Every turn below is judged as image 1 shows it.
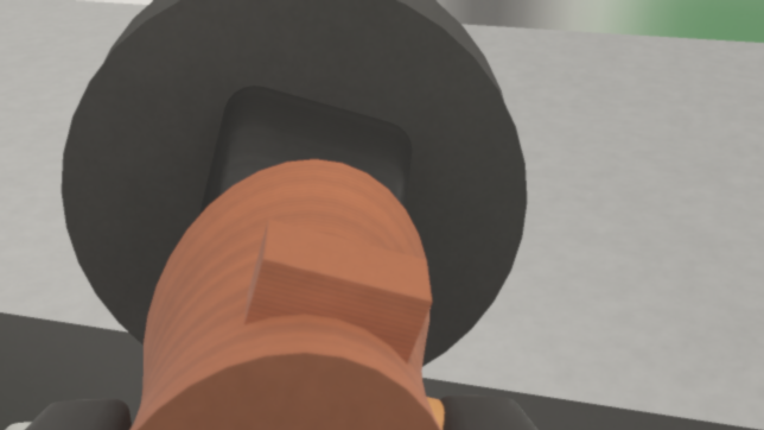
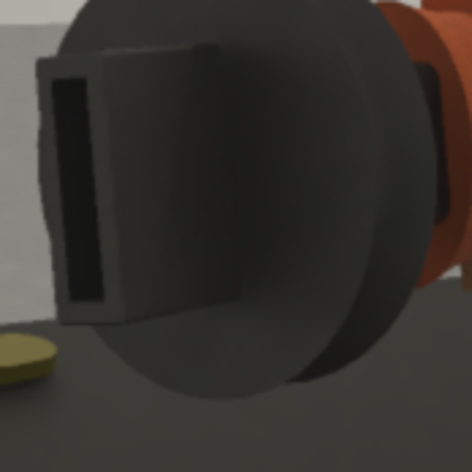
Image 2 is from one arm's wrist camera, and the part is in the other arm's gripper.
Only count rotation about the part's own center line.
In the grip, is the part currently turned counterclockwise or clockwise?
clockwise

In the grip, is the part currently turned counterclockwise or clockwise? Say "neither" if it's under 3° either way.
clockwise
